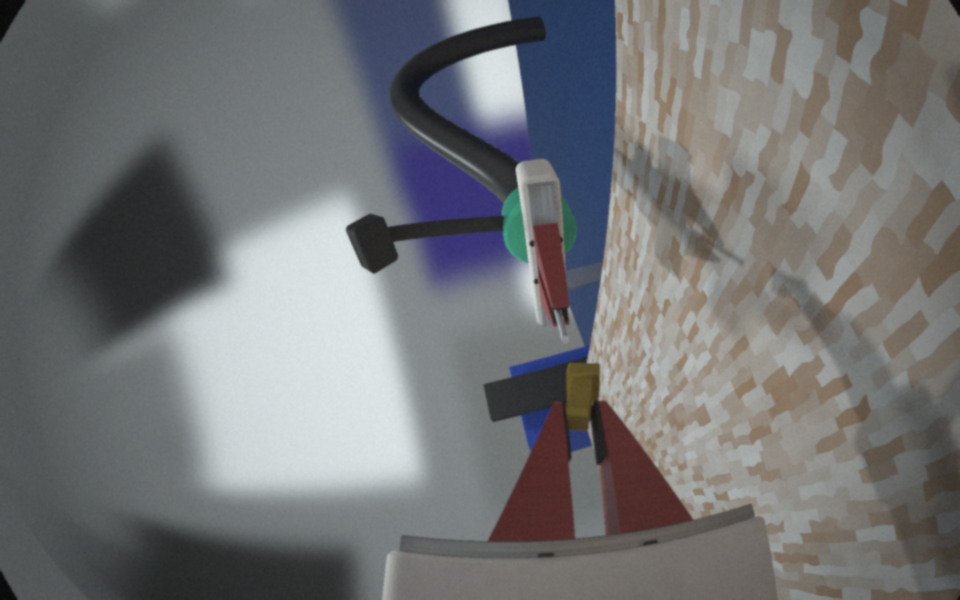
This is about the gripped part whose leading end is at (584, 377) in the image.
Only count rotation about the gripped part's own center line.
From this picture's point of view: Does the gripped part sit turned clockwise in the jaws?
no
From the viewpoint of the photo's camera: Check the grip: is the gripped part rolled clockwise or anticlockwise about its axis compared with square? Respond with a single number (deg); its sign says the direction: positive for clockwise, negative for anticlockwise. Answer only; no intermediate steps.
-7
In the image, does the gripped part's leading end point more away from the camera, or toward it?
away
